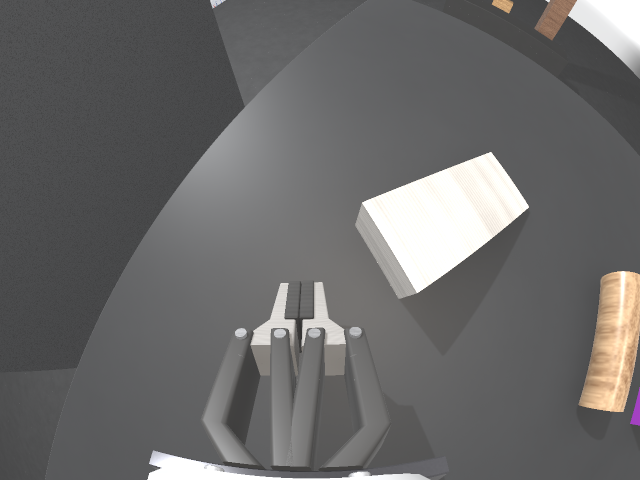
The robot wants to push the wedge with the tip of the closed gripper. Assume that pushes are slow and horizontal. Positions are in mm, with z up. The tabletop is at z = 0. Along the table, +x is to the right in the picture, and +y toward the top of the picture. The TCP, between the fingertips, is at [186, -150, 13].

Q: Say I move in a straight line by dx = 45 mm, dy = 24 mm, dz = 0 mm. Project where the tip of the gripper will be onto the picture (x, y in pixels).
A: [391, 251]

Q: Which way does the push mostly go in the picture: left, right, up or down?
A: right

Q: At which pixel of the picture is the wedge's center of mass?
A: [442, 220]

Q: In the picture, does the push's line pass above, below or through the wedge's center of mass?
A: Through it

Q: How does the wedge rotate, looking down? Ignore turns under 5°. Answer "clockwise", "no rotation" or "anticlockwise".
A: no rotation
